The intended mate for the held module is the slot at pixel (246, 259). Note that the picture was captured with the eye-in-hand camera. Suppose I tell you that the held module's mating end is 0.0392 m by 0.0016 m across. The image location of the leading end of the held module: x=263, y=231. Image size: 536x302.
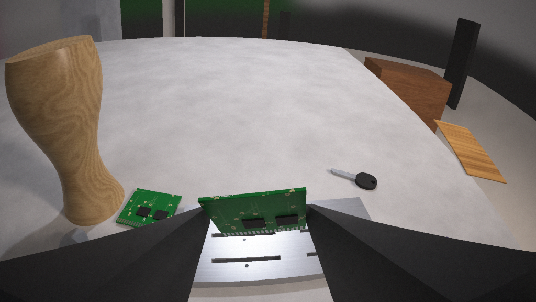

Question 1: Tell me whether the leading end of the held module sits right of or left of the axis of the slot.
right

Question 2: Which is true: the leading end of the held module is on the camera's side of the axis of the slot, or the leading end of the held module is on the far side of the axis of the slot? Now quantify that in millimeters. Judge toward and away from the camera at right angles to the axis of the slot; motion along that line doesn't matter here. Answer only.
5 mm to the camera's side

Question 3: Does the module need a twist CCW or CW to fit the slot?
It needs a 4.9° twist CCW.

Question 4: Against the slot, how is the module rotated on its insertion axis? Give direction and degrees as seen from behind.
Clockwise 4.9°

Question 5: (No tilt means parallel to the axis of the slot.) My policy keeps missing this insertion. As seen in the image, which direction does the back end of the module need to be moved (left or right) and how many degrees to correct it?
Right, 10.3 degrees

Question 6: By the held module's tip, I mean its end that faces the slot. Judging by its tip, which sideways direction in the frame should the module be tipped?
Left

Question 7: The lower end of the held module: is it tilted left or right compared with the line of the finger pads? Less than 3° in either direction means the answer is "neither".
right

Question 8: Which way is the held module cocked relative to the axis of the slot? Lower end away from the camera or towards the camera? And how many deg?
18.3° away

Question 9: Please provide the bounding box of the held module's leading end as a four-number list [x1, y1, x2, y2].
[223, 225, 305, 236]

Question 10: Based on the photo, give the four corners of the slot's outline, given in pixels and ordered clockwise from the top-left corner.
x=211, y=259, x=279, y=255, x=280, y=259, x=211, y=262

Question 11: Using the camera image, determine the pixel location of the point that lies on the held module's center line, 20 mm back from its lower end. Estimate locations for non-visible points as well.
x=257, y=214

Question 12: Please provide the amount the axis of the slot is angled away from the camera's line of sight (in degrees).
32.4

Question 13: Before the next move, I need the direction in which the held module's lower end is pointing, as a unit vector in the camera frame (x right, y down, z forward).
[0.11, 0.62, 0.78]

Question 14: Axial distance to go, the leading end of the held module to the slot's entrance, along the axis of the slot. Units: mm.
34 mm

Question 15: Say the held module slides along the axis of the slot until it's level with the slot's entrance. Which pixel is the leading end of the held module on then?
x=260, y=268

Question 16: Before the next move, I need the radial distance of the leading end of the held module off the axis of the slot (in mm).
10
